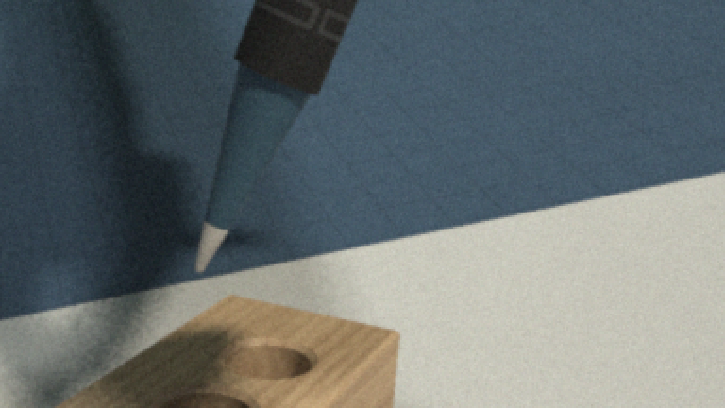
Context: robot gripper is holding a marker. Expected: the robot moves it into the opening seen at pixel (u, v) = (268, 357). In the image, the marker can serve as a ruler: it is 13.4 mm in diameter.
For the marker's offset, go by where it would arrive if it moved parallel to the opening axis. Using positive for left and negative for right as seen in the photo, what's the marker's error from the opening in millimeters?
+11.5 mm
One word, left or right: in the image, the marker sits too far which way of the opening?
left
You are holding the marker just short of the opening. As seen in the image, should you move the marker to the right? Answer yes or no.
Yes
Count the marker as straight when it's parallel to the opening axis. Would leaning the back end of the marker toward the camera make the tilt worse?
No
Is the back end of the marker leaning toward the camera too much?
No
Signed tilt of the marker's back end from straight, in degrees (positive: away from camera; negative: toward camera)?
+2°
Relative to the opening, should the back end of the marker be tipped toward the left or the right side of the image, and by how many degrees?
Toward the left side, 21 degrees
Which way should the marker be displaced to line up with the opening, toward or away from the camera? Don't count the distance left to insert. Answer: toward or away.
away
